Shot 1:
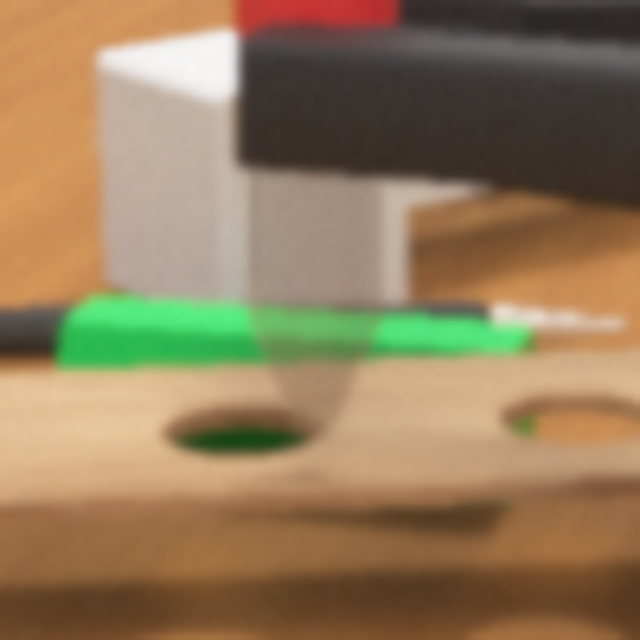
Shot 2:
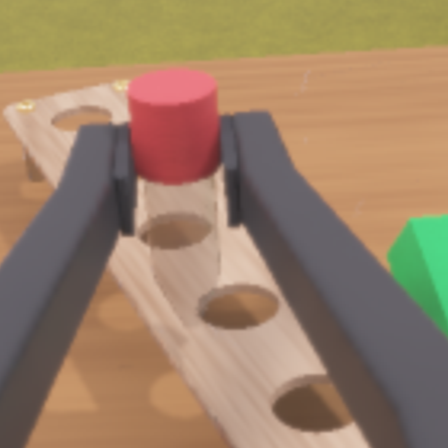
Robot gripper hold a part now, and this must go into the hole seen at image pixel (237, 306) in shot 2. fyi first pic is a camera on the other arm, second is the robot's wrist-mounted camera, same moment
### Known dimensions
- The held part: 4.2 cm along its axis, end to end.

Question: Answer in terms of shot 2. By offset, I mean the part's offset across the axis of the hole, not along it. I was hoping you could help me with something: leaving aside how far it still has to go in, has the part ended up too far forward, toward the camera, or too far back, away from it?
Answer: forward

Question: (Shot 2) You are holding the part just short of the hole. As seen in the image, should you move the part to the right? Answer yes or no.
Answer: Yes

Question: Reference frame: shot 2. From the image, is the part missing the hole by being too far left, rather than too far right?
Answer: Yes

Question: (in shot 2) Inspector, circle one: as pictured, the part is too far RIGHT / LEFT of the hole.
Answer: Left
